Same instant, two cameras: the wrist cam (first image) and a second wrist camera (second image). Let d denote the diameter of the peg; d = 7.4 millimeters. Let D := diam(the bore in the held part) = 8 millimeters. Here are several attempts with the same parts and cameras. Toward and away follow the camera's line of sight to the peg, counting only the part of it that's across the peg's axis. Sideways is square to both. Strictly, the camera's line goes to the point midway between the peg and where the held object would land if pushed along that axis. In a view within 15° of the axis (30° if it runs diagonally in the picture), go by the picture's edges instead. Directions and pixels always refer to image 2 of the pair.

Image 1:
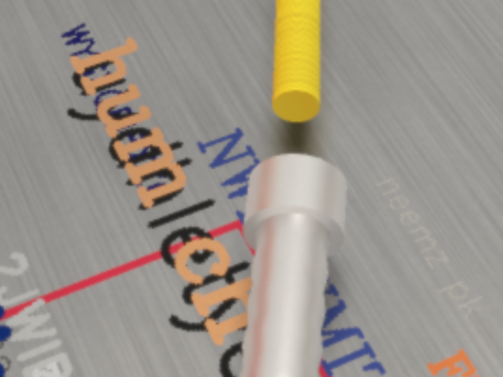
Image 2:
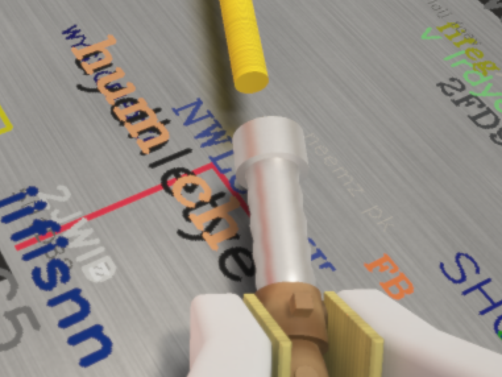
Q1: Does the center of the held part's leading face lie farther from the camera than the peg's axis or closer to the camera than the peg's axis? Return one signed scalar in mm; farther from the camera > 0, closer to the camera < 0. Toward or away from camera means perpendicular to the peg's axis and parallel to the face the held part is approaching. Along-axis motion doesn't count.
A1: -1.4
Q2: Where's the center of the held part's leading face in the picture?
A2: [267, 136]
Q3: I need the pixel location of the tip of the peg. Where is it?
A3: [251, 82]
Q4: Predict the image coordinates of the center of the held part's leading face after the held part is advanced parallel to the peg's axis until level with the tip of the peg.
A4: [255, 77]

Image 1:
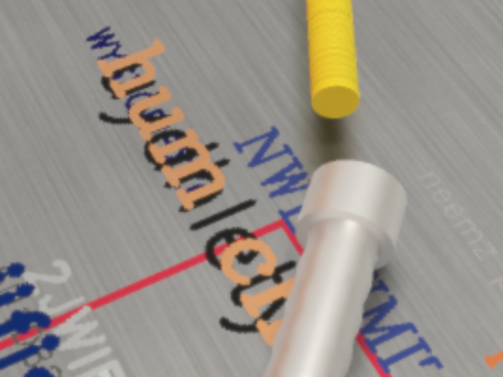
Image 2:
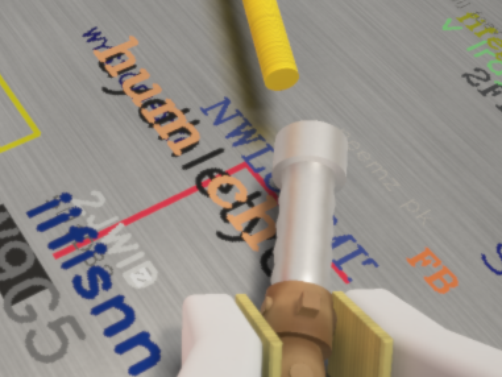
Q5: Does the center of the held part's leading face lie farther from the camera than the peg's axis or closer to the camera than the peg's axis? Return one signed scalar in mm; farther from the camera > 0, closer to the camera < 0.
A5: +1.6
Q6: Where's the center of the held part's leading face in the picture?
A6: [311, 142]
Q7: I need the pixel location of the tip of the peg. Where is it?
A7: [281, 79]
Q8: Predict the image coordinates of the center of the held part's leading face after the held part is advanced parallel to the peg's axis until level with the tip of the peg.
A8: [292, 81]

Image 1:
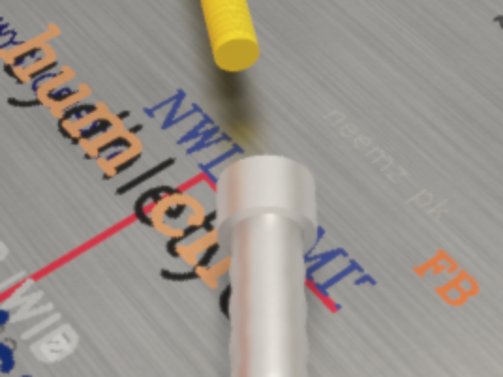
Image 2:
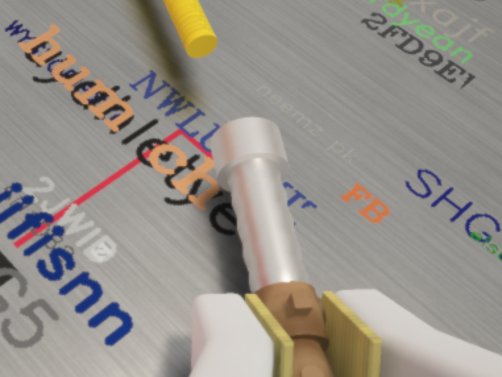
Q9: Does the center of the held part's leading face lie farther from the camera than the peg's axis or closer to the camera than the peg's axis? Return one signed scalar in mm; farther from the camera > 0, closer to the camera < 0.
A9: -1.5
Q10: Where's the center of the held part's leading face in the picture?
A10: [244, 137]
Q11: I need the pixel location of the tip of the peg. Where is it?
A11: [202, 46]
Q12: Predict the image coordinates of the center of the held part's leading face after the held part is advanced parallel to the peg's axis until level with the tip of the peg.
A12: [199, 43]

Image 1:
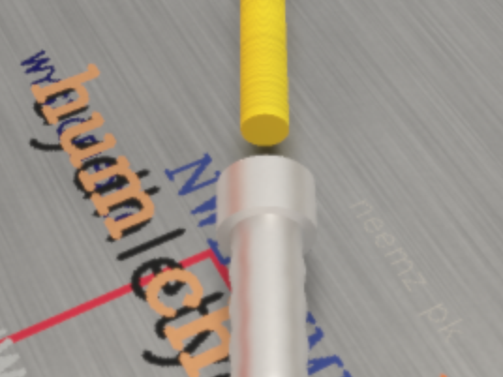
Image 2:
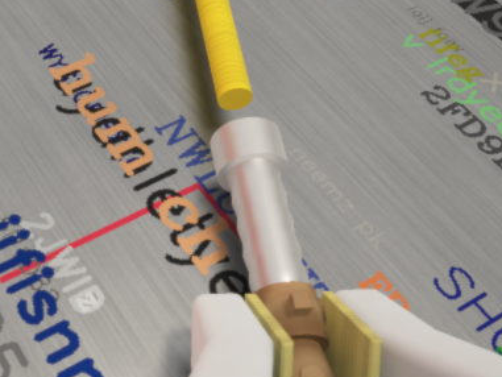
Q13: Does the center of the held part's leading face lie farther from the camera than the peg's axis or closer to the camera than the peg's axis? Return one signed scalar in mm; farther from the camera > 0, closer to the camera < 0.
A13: 0.0
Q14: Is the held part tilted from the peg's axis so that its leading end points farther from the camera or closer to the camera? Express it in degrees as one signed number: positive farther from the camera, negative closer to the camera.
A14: 0
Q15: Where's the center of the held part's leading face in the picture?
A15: [244, 137]
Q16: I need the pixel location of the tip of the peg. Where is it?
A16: [235, 99]
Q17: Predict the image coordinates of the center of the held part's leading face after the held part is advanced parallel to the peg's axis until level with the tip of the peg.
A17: [235, 99]

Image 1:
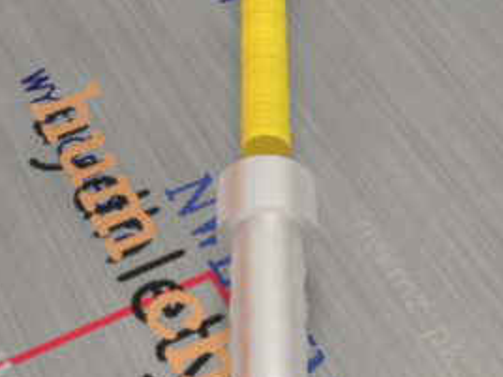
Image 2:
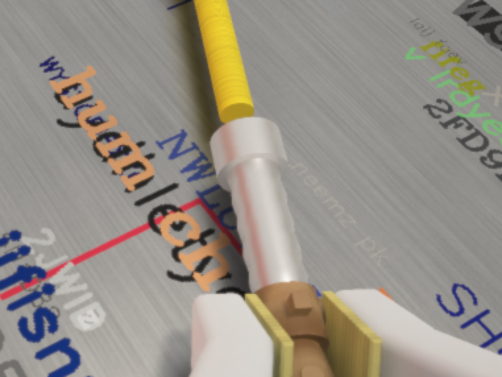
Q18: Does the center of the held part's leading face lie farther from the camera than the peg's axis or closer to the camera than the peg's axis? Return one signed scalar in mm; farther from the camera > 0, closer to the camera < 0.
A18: -1.2
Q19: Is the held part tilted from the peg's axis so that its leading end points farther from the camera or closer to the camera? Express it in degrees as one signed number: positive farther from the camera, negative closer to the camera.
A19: 0
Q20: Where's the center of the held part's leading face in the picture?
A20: [244, 137]
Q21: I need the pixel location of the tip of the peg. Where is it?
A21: [237, 113]
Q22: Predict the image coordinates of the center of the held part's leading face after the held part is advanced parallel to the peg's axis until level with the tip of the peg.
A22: [237, 110]
